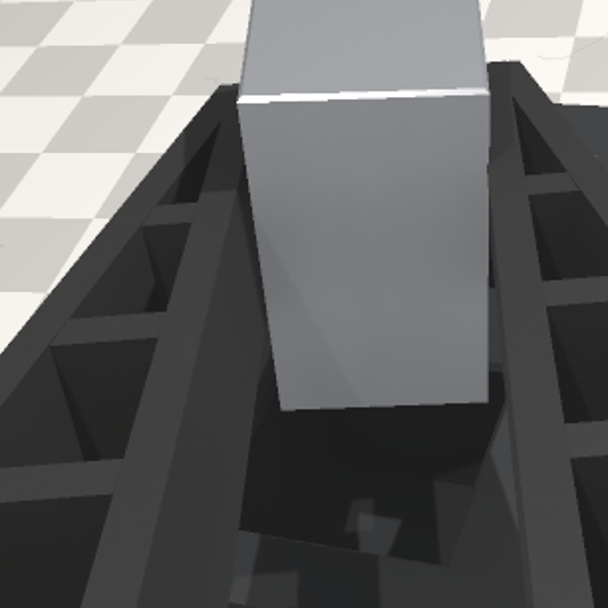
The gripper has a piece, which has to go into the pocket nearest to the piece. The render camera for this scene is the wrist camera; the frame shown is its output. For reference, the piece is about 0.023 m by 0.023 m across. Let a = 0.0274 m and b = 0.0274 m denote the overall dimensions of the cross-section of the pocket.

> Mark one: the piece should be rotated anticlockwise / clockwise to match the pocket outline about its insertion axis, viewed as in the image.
clockwise

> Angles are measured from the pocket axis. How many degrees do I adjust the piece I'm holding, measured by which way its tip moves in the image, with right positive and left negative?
7°

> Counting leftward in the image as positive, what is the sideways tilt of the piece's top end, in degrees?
-7°

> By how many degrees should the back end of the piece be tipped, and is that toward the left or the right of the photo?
7°, toward the left.

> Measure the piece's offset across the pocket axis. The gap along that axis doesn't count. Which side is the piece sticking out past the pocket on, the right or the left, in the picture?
right

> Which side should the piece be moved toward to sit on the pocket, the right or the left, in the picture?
left

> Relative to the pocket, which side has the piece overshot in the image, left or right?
Right

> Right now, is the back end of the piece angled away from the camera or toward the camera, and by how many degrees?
Toward the camera, 4 degrees

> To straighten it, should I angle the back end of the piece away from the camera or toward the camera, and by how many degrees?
Away from the camera, 4 degrees

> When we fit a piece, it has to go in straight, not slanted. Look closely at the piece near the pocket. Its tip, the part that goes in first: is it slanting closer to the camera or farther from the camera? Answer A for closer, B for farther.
B

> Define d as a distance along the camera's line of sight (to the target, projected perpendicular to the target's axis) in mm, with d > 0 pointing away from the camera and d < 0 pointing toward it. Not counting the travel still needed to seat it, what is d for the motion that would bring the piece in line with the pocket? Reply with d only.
-12.8

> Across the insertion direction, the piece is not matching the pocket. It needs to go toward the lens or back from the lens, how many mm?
Toward the lens, 12.8 mm.

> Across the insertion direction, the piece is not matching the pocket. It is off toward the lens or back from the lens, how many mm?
Back from the lens, 12.8 mm.
